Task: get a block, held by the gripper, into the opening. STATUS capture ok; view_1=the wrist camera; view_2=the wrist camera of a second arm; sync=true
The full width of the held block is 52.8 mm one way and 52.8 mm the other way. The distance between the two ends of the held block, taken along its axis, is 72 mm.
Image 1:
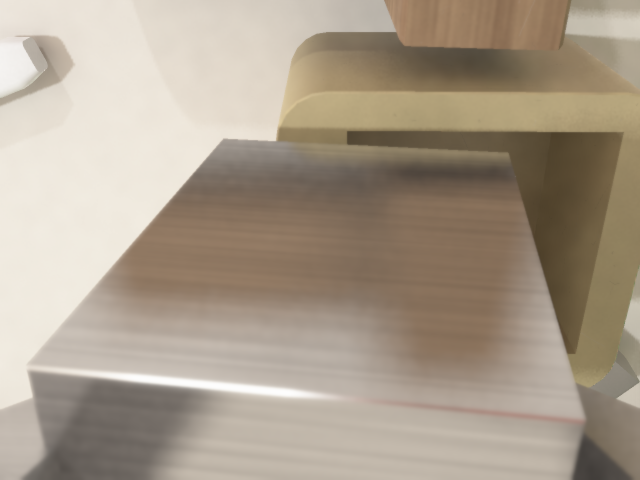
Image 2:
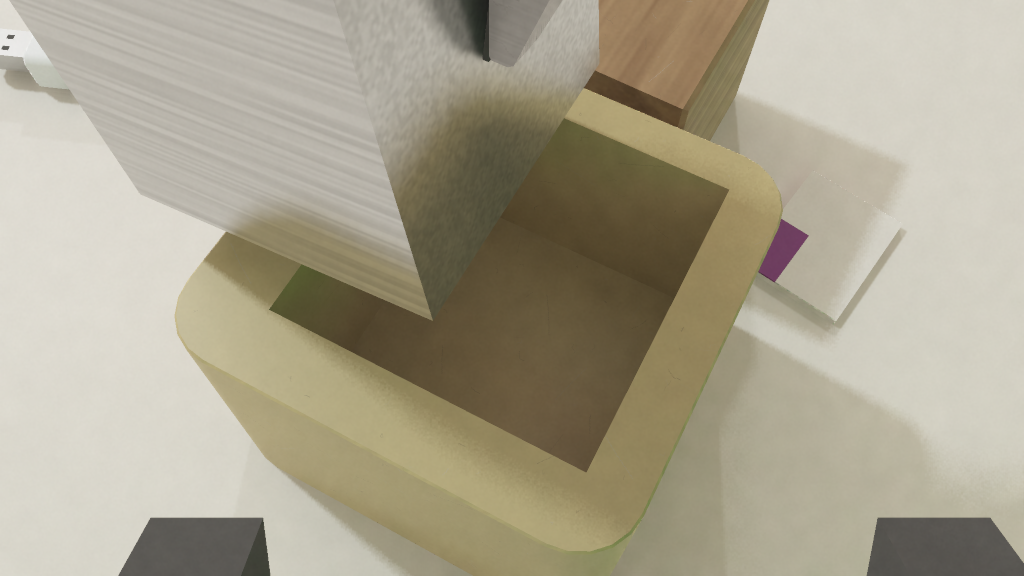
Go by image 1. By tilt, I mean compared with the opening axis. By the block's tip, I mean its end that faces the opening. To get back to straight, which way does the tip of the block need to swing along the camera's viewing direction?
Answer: Toward the camera
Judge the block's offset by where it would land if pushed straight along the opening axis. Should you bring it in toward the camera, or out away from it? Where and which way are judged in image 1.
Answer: Out away from it
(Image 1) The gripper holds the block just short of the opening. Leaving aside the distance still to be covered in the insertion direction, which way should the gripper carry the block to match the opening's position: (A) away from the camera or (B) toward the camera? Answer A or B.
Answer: A
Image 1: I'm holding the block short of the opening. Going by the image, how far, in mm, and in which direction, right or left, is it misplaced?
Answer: 23.8 mm, left
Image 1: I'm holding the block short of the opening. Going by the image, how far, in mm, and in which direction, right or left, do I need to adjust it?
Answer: 23.8 mm, right
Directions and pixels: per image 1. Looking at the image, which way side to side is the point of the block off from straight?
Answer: Right
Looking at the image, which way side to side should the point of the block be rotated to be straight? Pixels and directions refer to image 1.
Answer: Left
